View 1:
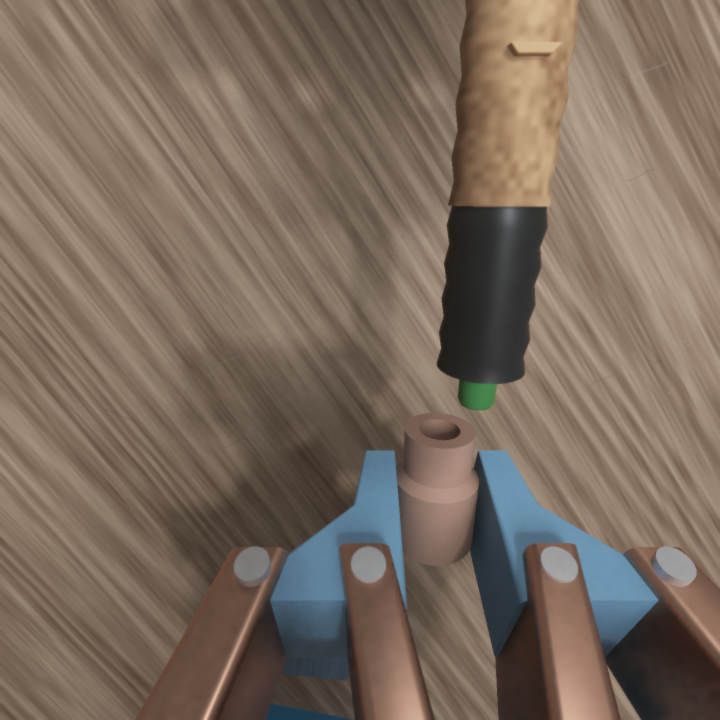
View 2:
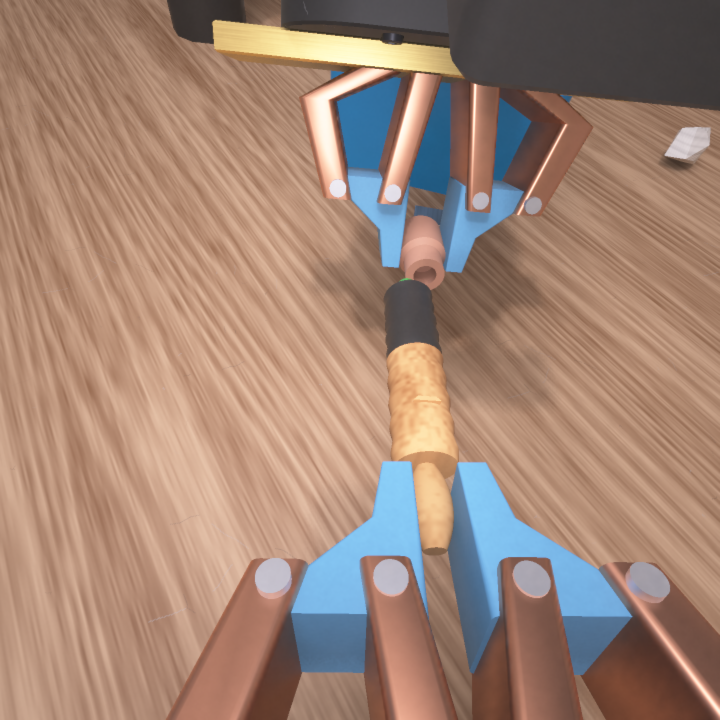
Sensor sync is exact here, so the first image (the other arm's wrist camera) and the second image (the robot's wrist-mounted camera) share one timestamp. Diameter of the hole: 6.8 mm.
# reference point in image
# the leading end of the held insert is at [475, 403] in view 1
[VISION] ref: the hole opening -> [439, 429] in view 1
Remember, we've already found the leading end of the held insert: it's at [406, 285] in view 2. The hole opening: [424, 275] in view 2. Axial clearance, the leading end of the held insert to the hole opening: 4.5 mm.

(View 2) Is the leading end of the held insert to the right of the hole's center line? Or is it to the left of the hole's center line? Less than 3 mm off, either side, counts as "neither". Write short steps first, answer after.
Tip at [406, 285], hole at [424, 275]
Gap along the axis ≈ 4.5 mm
Pushed straight in, it lands at [405, 276]
Its miss has a component of 19.4 px to the left
Scale that way ≈ 3.4 px/mm
Offset = 19.4 / 3.4 = 5.7 mm
=> Left
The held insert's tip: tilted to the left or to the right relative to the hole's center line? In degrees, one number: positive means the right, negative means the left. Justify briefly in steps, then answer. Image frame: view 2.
Tip at [406, 285]
50 mm back along its center line: [421, 430]
If it were straight, that would be at [422, 430]
The difference has a component of 0.5 px to the left
At about 4.8 px/mm, that's 0.5 / 4.8 = 0.1 mm
Its rear end leans asin(0.1 / 50) = 0° that way
=> 0
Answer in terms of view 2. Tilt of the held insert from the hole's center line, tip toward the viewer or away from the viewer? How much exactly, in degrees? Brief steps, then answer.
If it were straight, the held insert would be seen about 37° from end-on
It's seen about 37° from end-on
Its rear end leans 37 - 37 = 0°
=> 0°
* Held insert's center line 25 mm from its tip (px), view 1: [493, 247]
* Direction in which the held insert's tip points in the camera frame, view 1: [0.00, 0.93, 0.36]
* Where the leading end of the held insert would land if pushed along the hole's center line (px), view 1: [472, 427]
